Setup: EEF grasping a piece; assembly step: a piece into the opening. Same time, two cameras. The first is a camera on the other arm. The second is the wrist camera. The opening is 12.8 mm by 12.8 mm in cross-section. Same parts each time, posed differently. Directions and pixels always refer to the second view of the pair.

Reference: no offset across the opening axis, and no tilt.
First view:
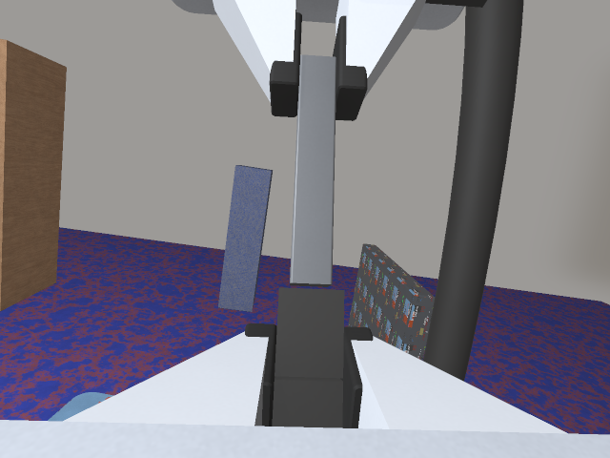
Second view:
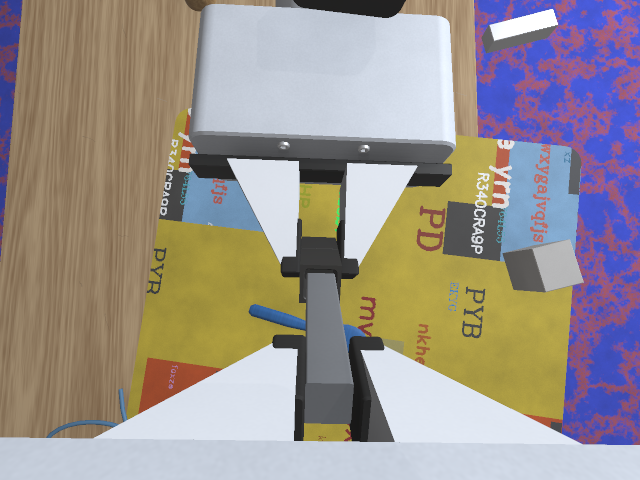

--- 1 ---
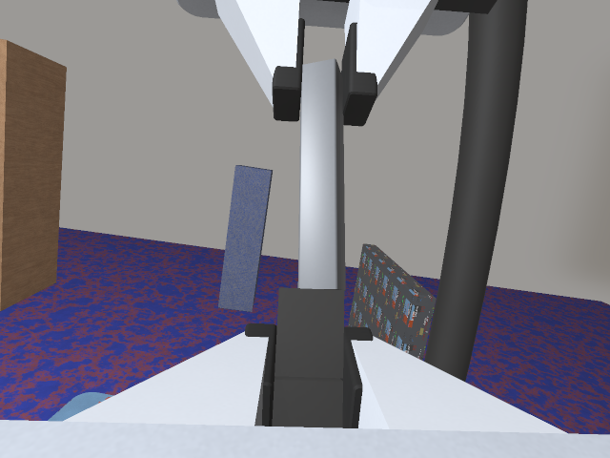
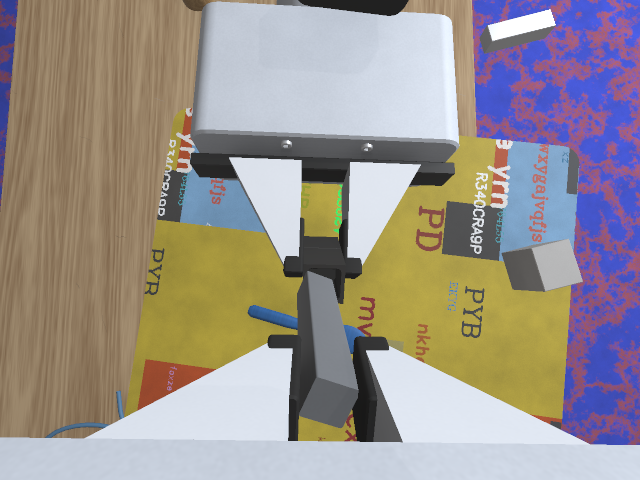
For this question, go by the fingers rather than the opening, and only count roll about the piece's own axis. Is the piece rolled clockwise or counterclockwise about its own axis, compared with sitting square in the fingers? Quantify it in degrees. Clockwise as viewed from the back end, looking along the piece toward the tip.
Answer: 20° clockwise

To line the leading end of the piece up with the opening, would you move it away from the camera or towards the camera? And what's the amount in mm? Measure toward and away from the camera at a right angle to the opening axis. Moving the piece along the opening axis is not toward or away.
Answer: 0.8 mm towards

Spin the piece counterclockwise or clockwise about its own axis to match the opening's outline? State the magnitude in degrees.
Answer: 20° counterclockwise

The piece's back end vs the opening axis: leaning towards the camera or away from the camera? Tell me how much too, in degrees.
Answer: 0°

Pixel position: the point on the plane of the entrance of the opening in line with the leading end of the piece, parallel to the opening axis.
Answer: (314, 287)

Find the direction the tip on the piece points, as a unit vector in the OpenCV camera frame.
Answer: [-0.06, -0.28, 0.96]

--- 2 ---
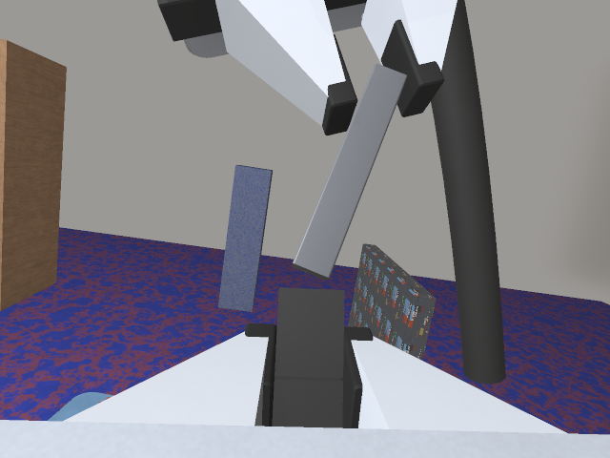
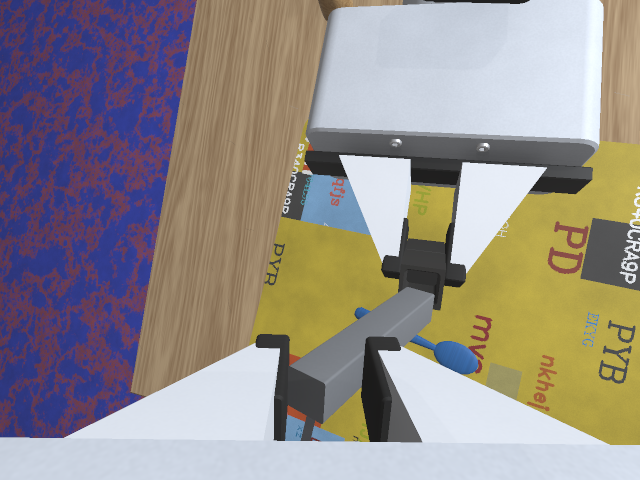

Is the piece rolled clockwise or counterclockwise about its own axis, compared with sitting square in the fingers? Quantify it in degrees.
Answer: 1° clockwise

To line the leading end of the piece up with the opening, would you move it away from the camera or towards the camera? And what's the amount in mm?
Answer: 4.6 mm towards

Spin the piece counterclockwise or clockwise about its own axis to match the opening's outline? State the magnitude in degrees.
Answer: 0°

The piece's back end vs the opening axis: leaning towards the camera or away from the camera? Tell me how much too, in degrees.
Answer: 1° towards

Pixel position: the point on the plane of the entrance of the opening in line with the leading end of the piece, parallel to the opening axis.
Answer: (419, 298)

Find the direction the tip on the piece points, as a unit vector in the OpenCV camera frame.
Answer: [0.59, -0.19, 0.78]
